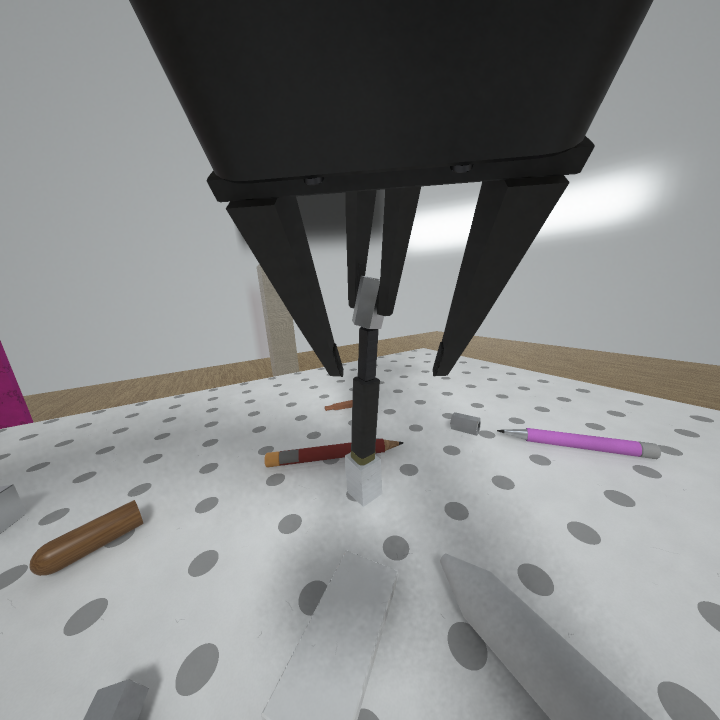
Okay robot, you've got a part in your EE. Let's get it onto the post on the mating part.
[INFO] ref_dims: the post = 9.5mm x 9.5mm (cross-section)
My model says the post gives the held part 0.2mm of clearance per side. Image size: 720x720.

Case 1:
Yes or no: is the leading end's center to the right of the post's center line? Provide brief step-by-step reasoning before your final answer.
Leading end at (366, 324), post at (369, 327)
Gap along the axis ≈ 1.7 mm
Pushed straight on, it lands at (366, 327)
Its miss has a component of 2.8 px to the left
Scale that way ≈ 1.52 px/mm
Offset = 2.8 / 1.52 = 1.8 mm
Final answer: No

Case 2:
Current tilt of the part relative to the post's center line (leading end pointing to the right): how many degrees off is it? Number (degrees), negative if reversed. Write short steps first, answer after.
Leading end at (366, 324)
20 mm back along its center line: (373, 294)
If it were straight, that would be at (367, 293)
The difference has a component of 5.5 px to the right
At about 1.6 px/mm, that's 5.5 / 1.6 = 3.4 mm
Its tail end leans asin(3.4 / 20) = 10° that way, so its leading end points to the left
Final answer: -10
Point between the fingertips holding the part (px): (368, 311)
